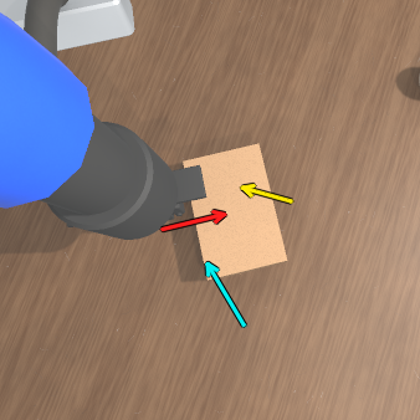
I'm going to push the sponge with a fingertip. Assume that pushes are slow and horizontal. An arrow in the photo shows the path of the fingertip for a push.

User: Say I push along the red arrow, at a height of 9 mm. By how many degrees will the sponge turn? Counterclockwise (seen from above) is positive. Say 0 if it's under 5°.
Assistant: 0
